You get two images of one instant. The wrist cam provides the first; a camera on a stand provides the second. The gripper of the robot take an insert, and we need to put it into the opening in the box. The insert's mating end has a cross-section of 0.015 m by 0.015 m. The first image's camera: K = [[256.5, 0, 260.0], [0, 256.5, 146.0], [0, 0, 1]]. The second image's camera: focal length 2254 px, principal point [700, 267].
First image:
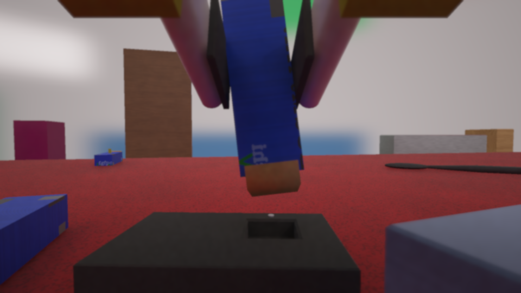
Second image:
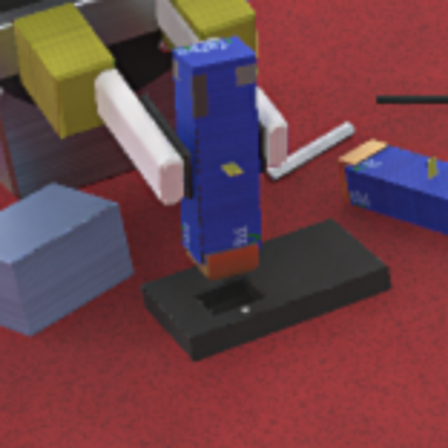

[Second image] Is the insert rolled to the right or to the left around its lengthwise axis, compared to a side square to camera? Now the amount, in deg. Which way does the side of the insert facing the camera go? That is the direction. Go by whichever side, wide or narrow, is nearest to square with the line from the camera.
23 deg right
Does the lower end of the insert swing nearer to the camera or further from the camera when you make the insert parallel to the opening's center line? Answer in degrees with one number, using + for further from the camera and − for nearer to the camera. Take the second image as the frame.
-3
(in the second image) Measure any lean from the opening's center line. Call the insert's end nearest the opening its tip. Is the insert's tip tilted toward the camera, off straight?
No.
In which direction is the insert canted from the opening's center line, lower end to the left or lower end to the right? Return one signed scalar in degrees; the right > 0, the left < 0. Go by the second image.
-8
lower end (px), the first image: [274, 191]
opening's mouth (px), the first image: [271, 227]
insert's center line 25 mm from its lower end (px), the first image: [264, 110]
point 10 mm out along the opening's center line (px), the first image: [271, 194]
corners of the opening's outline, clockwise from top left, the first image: [248, 219], [294, 219], [299, 238], [243, 237]
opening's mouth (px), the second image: [230, 294]
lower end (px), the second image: [222, 265]
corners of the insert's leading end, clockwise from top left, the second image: [192, 260], [234, 250], [253, 270], [210, 281]
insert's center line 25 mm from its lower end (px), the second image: [219, 186]
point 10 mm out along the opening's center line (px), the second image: [223, 264]
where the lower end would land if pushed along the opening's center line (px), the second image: [229, 298]
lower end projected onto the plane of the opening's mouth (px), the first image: [274, 225]
